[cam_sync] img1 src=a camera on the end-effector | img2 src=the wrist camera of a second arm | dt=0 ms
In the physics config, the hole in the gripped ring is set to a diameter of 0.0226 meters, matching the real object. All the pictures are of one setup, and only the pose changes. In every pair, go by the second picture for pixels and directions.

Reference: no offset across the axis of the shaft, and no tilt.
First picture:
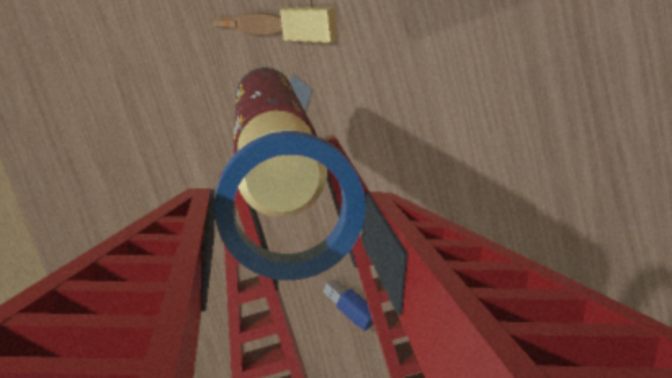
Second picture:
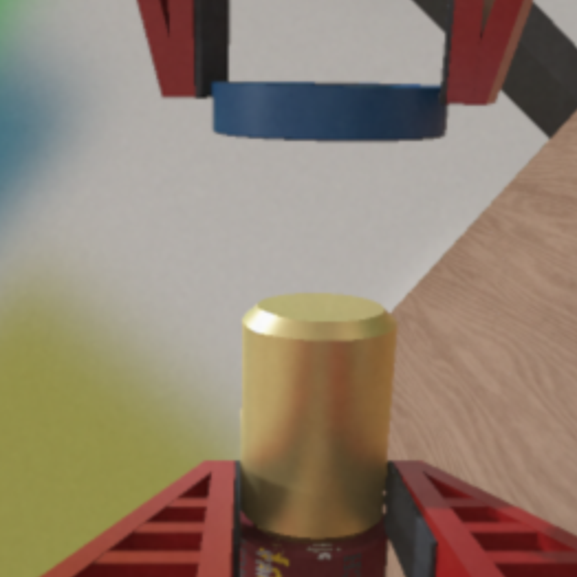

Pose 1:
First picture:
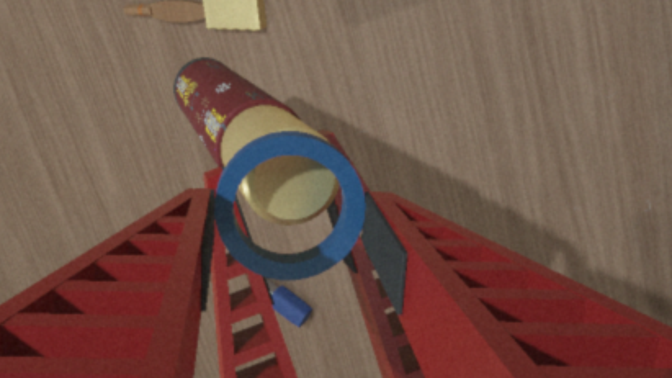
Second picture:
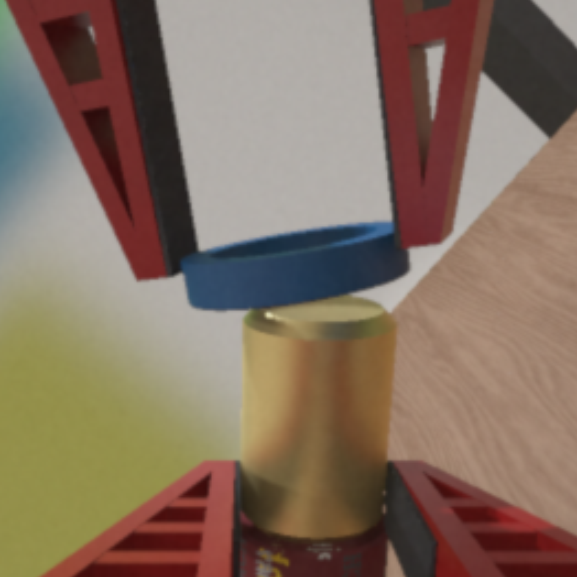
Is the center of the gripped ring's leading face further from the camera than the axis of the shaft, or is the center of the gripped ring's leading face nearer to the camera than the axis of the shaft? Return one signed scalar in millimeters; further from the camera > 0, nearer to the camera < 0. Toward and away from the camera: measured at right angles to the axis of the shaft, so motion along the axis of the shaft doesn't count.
-3.2

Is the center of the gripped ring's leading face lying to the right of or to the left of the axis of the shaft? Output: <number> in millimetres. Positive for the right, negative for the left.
-3.1

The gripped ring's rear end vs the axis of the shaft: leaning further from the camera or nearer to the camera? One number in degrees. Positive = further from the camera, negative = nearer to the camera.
3
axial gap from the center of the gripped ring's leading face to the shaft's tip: 3.4 mm

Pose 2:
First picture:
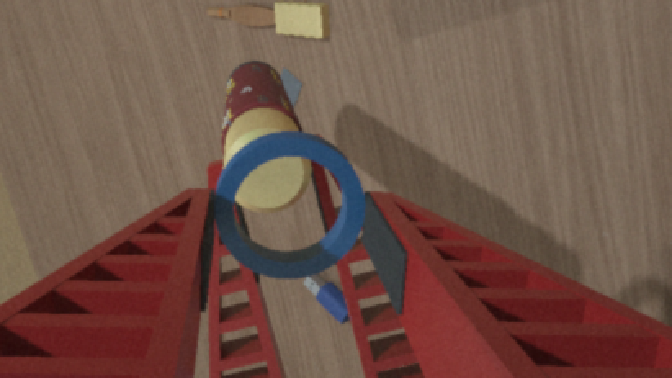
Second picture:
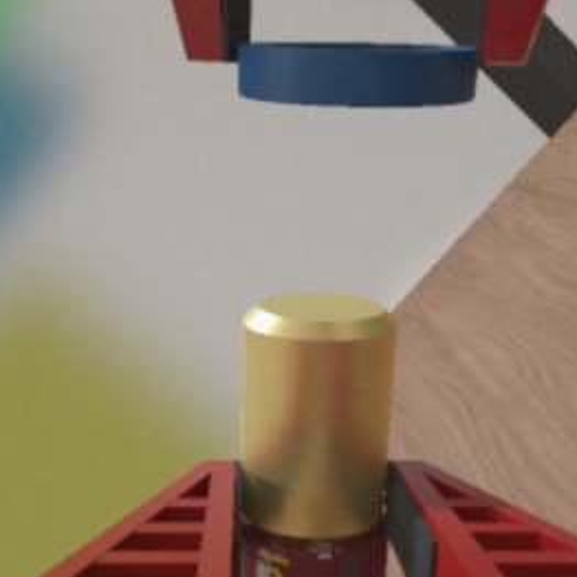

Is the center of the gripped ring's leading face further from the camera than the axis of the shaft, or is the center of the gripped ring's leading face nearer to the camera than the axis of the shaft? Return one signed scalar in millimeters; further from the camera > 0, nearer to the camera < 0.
0.7

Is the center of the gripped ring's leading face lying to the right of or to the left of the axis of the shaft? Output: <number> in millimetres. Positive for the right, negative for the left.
3.2

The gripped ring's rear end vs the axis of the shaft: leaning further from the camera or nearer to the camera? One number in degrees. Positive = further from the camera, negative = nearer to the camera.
-3
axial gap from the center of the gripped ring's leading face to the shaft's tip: 27.1 mm

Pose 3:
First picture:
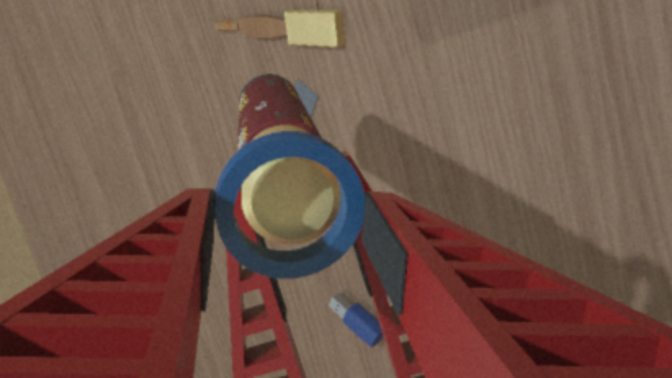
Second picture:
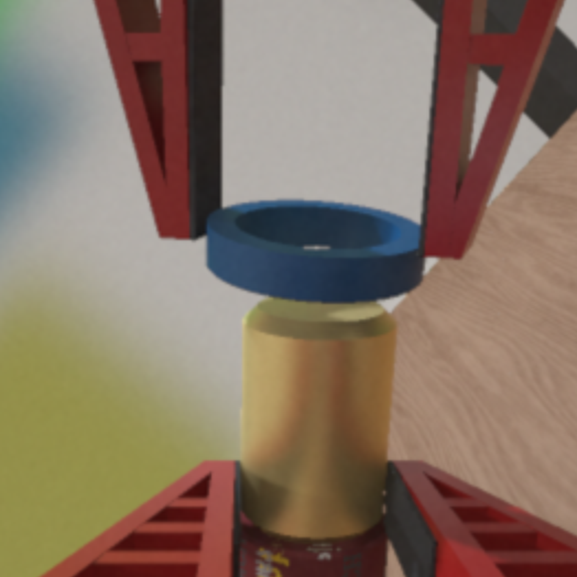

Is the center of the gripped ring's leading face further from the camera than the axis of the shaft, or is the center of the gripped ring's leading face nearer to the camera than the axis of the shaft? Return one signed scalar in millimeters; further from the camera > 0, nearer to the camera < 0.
1.5

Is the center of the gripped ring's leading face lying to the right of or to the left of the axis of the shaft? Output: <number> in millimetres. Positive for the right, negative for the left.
-1.1

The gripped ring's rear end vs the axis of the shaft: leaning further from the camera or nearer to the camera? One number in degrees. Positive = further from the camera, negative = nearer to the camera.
-6
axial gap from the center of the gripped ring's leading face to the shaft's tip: 4.9 mm
